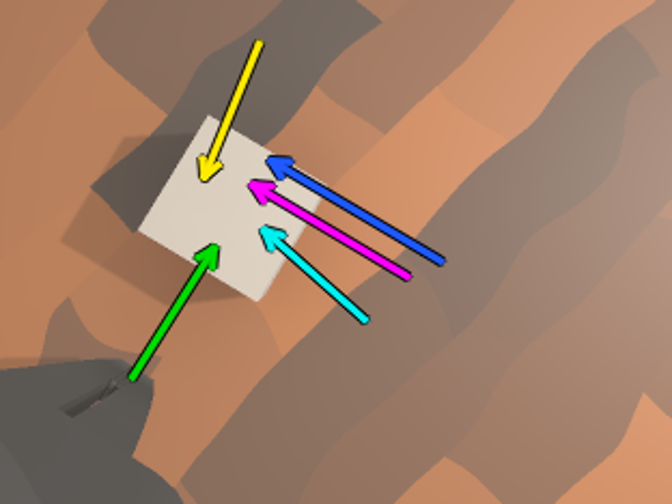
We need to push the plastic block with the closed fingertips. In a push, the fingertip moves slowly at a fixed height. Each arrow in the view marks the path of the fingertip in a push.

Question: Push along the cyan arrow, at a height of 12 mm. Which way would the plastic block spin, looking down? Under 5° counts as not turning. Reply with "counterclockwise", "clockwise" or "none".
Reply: none
